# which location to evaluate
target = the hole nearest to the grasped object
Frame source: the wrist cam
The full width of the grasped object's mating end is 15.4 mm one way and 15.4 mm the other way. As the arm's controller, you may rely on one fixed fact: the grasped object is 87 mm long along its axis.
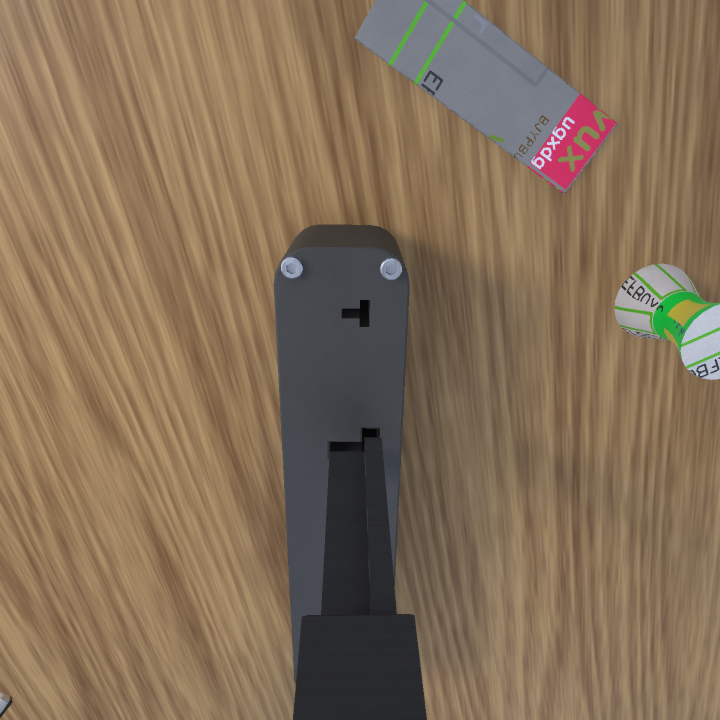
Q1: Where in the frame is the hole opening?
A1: (354, 450)

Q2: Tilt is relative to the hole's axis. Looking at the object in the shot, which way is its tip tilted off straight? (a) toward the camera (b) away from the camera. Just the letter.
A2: a

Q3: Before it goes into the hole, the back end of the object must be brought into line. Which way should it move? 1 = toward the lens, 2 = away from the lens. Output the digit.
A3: 1

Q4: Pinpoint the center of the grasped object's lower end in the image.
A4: (355, 456)

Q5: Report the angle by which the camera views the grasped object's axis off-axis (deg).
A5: 39

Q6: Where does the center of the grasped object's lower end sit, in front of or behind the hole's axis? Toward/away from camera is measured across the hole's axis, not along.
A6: In front

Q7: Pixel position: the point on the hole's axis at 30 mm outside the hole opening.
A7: (353, 512)

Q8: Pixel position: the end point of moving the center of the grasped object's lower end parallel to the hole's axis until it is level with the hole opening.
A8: (355, 441)

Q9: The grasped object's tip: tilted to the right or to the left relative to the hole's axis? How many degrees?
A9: 1 deg left
